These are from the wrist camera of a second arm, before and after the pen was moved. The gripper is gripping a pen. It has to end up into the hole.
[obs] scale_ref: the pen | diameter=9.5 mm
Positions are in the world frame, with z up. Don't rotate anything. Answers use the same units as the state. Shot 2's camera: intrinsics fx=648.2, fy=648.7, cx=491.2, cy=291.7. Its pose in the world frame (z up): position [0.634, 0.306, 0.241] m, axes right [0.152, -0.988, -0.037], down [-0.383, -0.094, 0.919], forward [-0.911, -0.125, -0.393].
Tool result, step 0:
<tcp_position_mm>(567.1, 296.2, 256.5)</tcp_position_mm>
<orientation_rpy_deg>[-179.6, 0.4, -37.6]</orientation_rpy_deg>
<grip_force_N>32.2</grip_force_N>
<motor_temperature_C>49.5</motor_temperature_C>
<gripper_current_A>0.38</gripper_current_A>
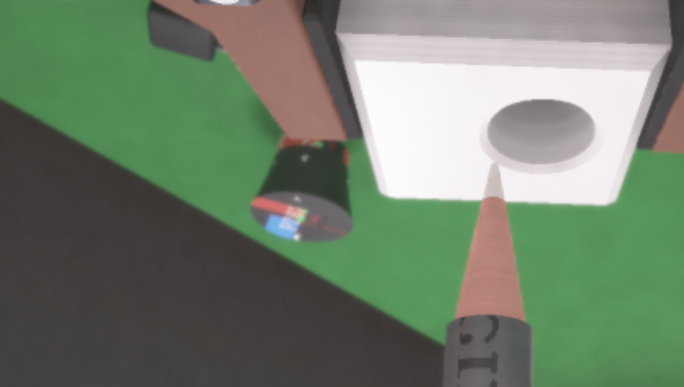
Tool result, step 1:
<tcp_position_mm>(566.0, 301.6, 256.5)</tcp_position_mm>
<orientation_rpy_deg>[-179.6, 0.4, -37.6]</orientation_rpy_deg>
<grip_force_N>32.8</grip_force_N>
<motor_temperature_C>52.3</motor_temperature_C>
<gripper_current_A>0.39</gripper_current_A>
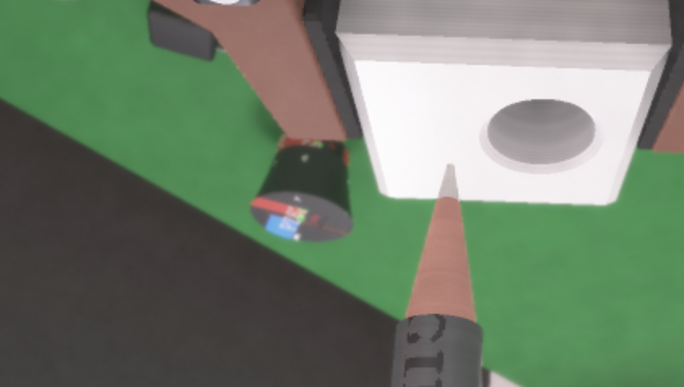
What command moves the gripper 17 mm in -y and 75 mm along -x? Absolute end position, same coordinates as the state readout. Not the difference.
(491.0, 284.6, 256.5)

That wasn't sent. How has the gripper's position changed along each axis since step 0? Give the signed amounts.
(-1.1, 5.4, 0.0)
